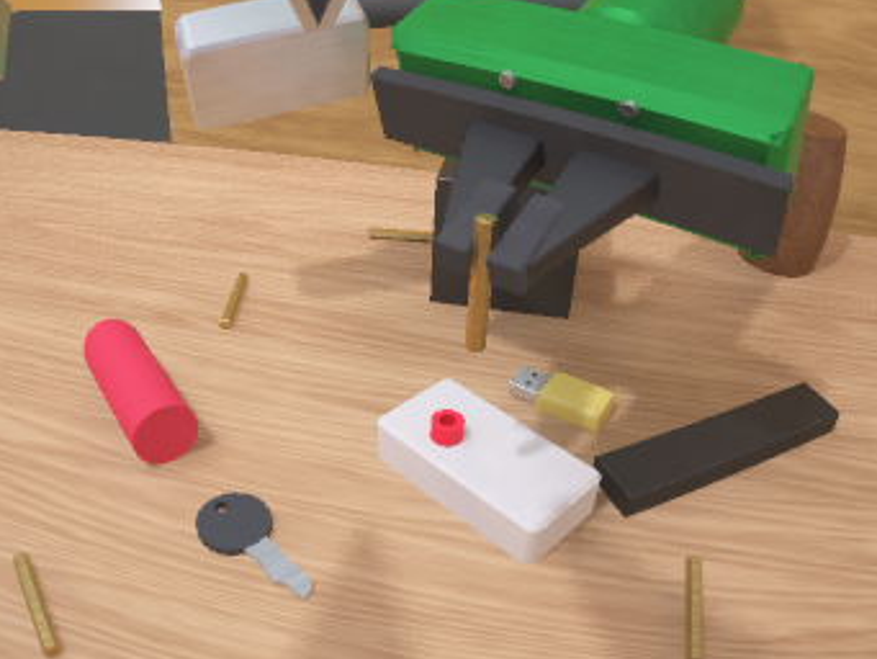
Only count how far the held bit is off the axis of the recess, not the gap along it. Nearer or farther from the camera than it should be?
nearer

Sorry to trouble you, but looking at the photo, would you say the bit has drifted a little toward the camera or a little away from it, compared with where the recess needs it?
toward

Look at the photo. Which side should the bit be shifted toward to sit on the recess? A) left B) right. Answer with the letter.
A

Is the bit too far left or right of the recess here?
right

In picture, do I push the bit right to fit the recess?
No
